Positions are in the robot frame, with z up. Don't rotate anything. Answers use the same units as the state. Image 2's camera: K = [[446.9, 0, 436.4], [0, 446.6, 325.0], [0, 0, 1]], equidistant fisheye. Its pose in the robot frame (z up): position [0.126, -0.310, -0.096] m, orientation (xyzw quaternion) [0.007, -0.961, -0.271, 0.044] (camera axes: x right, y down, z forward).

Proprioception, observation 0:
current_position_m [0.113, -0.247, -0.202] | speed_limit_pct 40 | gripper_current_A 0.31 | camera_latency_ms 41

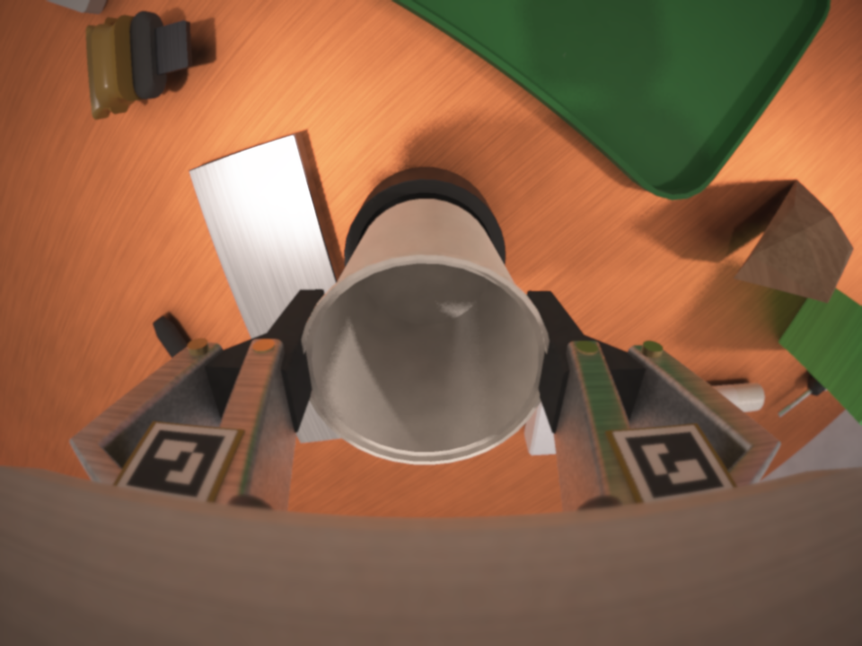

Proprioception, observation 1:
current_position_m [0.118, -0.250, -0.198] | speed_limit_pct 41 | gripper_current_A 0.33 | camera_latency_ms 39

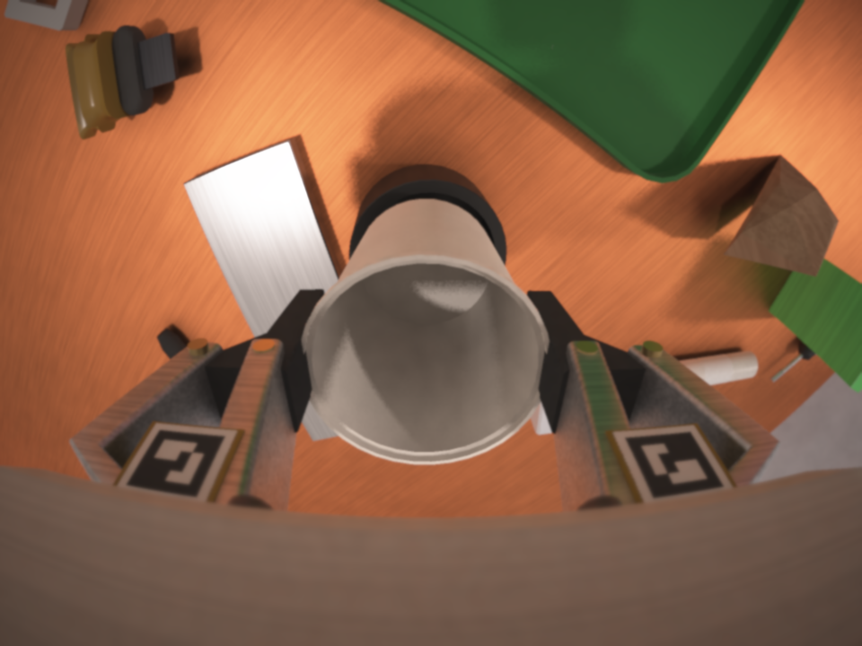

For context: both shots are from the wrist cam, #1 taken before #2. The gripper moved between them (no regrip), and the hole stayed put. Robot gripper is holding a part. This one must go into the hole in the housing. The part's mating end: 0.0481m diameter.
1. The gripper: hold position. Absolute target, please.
[0.118, -0.250, -0.198]
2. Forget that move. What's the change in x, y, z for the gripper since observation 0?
[0.005, -0.003, 0.004]
